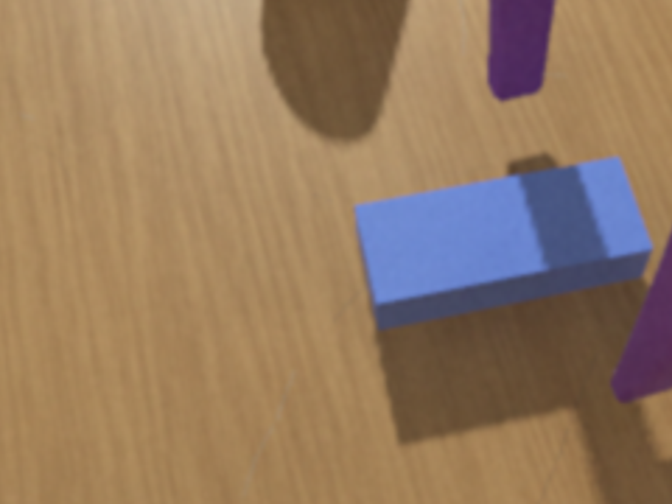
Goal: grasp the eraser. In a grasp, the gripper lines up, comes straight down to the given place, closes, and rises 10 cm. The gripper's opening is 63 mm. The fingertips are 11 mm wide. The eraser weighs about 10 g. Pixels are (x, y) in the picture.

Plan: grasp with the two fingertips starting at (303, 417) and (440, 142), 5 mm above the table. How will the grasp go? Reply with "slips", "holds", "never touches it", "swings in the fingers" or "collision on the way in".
slips
